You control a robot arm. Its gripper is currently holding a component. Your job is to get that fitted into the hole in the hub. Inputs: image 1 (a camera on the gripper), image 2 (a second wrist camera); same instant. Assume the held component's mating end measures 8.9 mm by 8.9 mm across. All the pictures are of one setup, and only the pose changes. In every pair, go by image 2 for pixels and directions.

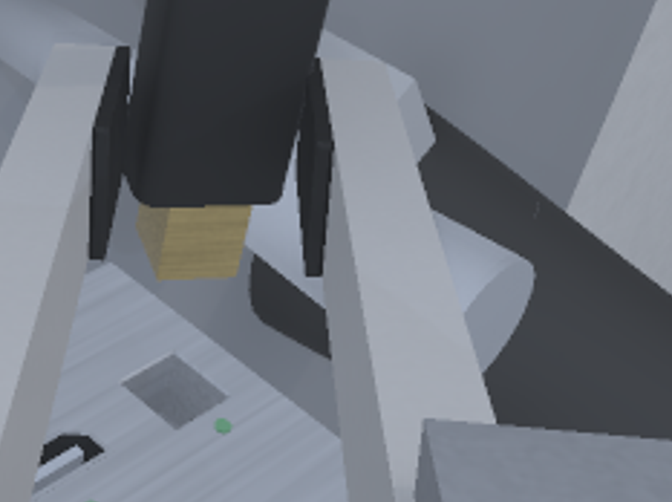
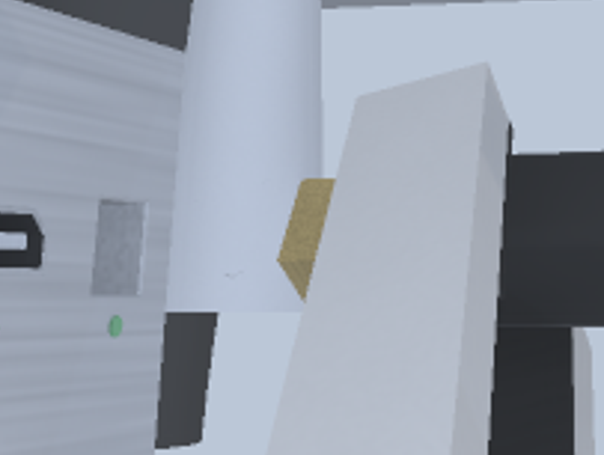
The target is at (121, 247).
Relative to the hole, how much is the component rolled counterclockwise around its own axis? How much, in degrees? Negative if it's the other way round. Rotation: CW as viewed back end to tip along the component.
-30

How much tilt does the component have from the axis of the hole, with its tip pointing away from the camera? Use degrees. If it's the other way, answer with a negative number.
0

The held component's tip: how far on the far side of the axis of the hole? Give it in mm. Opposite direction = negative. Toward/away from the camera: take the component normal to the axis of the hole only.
-4.0

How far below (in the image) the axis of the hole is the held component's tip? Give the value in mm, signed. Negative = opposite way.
+0.2

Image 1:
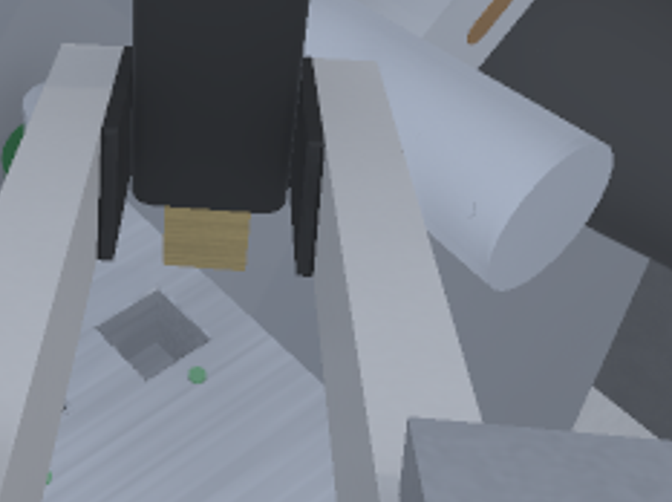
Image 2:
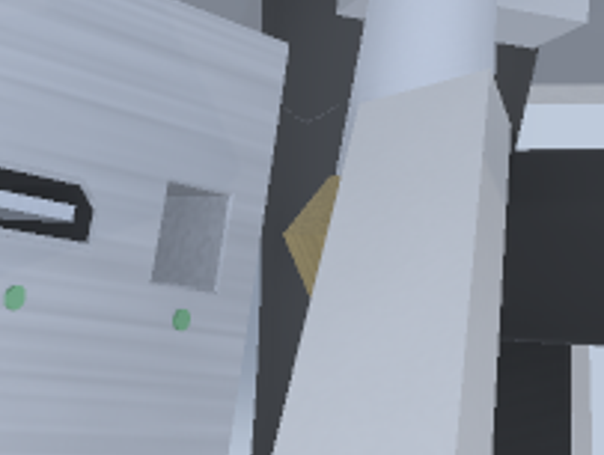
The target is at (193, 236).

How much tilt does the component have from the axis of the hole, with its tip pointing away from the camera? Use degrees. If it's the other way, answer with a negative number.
0

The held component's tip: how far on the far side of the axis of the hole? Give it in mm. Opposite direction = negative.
+8.1

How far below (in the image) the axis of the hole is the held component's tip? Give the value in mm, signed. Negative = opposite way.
+0.1

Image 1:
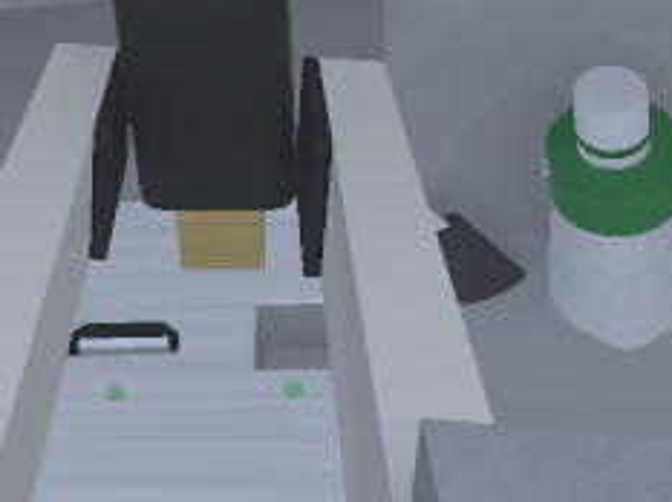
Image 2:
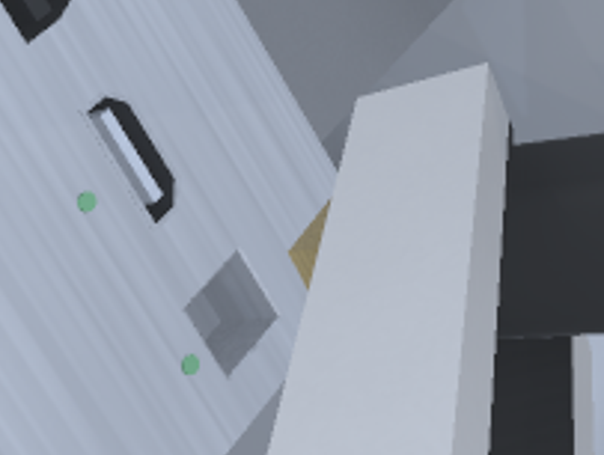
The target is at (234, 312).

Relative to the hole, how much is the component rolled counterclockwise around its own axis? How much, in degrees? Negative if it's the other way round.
0

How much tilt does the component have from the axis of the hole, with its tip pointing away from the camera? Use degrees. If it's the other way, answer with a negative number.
-7

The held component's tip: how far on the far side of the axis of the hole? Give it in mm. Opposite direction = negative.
-3.3

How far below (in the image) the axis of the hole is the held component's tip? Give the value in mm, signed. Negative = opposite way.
-4.4

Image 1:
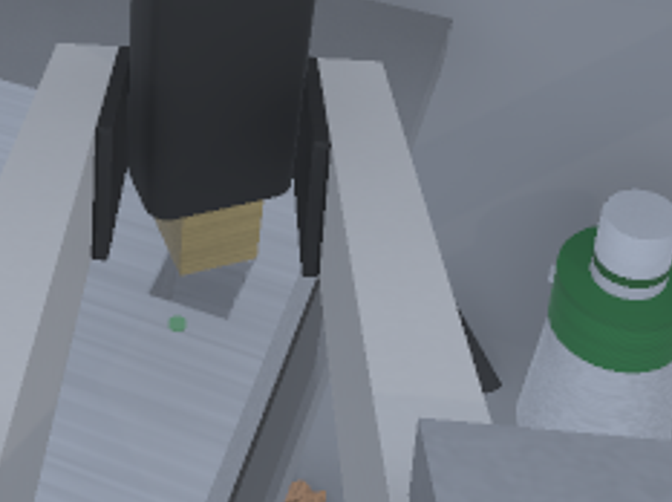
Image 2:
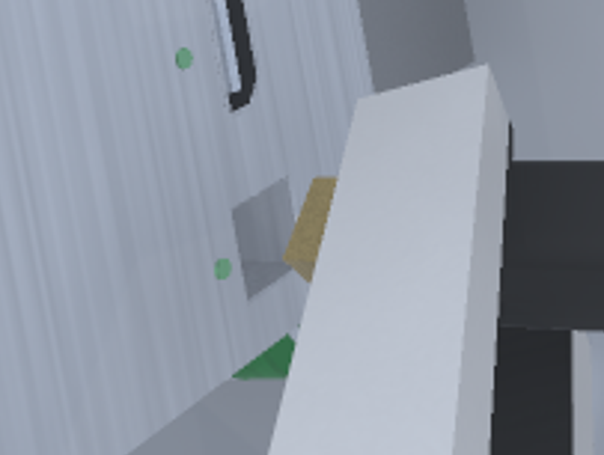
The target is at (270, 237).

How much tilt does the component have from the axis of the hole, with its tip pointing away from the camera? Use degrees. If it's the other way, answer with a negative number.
0

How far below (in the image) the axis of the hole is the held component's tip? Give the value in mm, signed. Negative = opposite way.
+0.1
